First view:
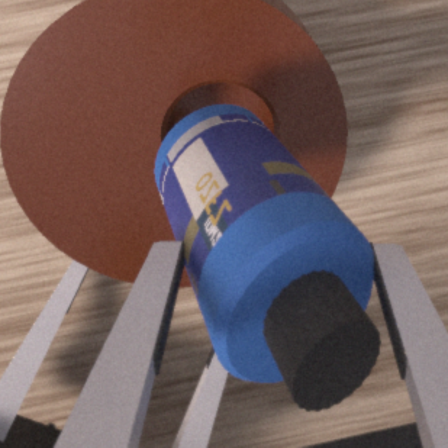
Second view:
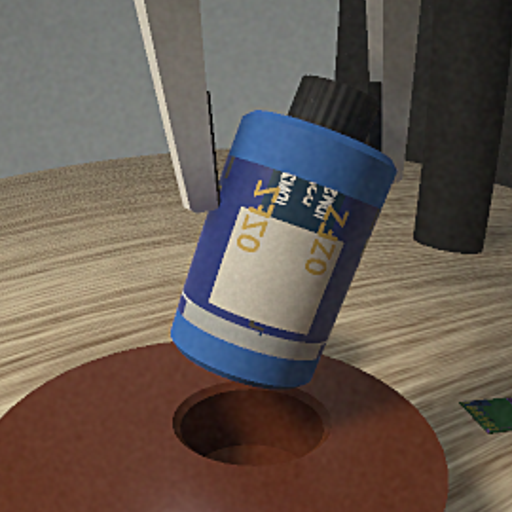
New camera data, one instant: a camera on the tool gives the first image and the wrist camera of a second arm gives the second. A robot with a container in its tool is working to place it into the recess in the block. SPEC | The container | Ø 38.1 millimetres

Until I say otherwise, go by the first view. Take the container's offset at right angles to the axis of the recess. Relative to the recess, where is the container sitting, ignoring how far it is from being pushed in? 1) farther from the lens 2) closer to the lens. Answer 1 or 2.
2

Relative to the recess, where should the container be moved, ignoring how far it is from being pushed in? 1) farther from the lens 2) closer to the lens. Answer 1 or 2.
1

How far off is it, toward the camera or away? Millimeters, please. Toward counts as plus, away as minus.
+2 mm

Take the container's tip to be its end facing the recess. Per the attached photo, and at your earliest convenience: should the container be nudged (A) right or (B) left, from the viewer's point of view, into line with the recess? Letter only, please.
A

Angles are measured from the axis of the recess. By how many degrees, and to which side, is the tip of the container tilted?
19° to the left
